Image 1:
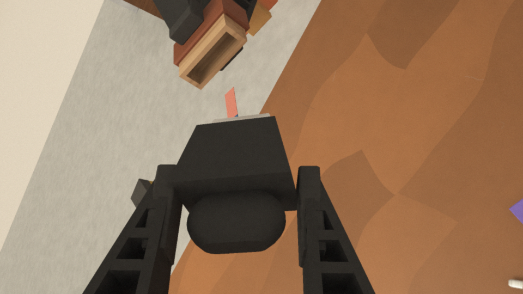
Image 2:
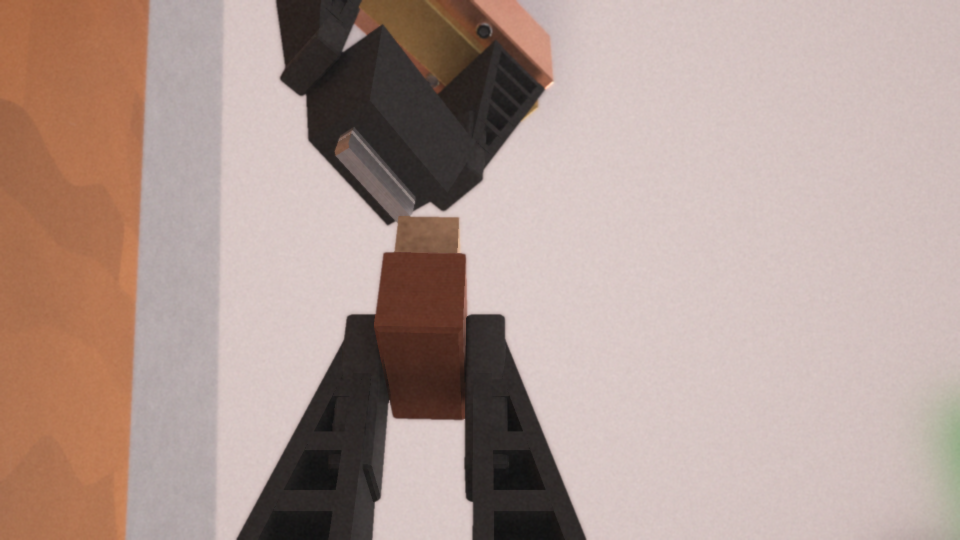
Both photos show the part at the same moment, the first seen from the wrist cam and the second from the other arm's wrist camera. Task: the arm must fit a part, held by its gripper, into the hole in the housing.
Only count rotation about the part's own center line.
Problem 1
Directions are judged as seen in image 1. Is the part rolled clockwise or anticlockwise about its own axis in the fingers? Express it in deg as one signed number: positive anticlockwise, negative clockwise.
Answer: 10.7
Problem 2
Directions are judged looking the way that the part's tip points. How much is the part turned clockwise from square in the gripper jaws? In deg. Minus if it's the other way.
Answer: -10.7
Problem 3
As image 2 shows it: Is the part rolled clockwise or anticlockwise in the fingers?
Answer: Clockwise
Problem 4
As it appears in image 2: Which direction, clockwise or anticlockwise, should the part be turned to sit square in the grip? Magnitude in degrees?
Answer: Anticlockwise, 10.7 degrees
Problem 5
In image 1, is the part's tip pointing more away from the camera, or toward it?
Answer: Away
